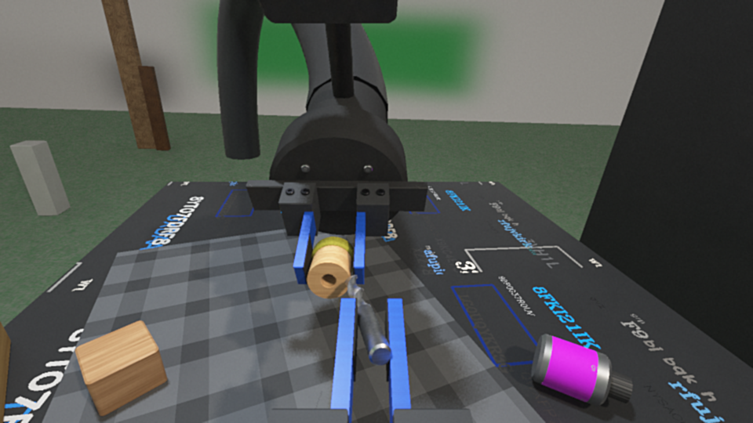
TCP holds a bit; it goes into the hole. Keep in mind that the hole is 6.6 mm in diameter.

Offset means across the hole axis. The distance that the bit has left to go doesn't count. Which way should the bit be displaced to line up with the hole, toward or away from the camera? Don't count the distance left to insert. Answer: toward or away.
away
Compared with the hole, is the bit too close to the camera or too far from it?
Too close
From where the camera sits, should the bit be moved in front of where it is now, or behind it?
behind
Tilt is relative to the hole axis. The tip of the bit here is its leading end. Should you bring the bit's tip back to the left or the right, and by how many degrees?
The right, 9°
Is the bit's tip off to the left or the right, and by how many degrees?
The left, 9°
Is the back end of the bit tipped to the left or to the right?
right
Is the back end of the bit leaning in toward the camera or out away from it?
toward
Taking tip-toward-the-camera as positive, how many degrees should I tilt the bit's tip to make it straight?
15 degrees
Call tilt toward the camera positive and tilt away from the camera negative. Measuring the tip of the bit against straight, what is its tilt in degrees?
-15°
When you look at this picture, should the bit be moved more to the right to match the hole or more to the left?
left
